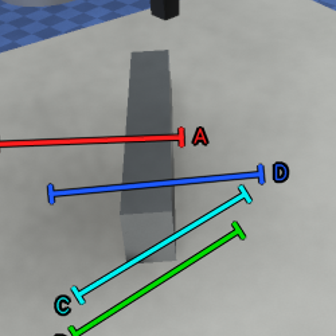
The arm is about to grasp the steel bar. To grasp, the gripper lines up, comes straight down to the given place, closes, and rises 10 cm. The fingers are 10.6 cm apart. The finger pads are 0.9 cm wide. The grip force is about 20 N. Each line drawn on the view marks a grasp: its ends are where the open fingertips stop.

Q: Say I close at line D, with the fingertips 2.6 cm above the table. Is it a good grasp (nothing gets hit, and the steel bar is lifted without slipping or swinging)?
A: No.
